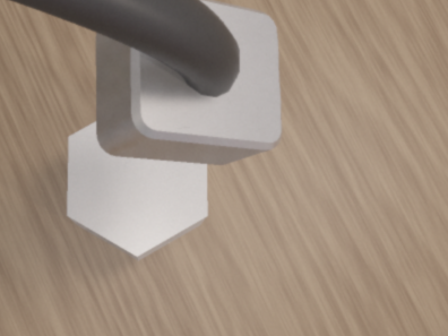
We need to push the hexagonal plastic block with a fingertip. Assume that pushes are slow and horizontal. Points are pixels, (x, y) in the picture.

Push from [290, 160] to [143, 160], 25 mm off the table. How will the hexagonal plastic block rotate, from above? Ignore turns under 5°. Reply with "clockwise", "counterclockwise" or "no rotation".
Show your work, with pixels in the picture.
In the picture, it goes mostly left.
The center of mass is at [138, 183].
The push's line passes above the center of mass.
Pushing left, above the center of mass, turns it counterclockwise.
Answer: counterclockwise
